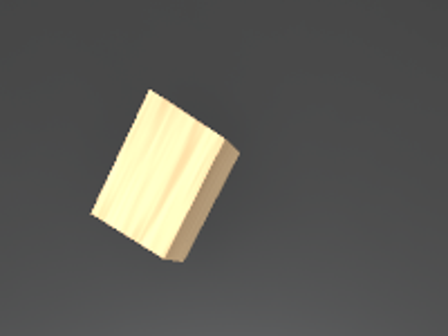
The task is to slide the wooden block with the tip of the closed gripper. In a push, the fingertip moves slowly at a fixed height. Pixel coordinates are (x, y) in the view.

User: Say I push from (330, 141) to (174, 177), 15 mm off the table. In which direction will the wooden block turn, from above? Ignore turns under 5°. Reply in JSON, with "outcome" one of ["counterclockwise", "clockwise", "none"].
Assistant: {"outcome": "counterclockwise"}
